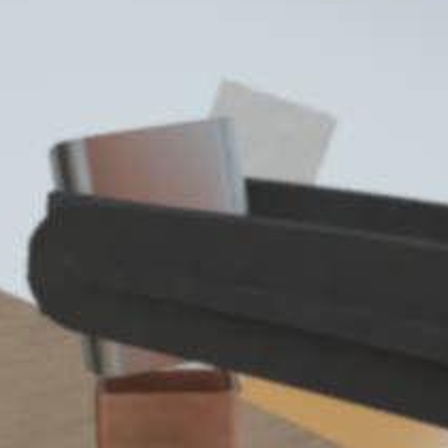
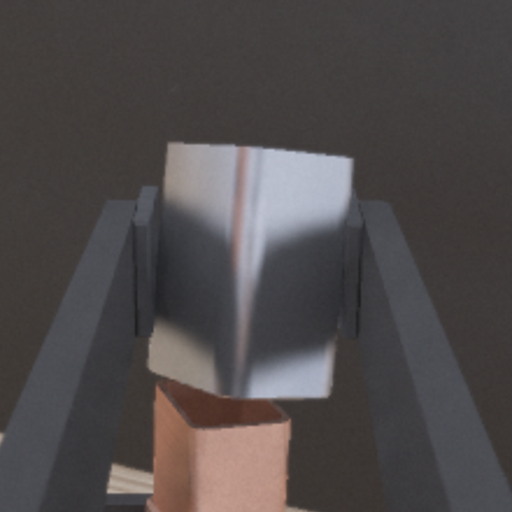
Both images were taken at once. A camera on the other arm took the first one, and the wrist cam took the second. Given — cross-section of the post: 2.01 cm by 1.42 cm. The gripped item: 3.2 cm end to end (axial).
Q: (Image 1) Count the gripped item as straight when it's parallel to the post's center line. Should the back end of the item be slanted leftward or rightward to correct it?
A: It should be slanted rightward.

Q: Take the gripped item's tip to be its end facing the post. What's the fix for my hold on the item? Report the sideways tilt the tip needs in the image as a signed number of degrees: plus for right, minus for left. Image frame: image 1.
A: -9°

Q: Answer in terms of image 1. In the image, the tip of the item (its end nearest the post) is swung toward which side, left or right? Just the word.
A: right

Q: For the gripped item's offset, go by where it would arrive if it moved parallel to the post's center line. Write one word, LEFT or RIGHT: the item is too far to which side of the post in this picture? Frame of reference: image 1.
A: RIGHT

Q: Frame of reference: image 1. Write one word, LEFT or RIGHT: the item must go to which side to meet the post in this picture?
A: LEFT

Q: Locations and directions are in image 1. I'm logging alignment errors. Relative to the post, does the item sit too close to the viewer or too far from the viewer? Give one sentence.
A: It sits too far from the viewer.

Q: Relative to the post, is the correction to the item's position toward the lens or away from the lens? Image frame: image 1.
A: Toward the lens

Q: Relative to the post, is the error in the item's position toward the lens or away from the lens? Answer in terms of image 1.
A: Away from the lens

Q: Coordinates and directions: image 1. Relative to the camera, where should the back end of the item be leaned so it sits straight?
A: Toward the camera

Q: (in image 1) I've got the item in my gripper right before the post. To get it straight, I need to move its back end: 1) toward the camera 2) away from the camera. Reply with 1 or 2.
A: 1
